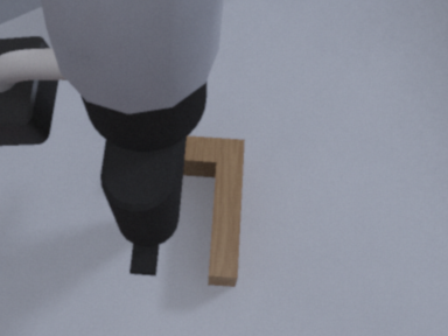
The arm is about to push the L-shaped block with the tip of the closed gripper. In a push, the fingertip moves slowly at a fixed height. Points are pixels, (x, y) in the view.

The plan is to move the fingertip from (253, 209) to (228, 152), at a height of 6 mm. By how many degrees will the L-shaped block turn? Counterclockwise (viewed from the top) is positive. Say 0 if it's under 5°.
8
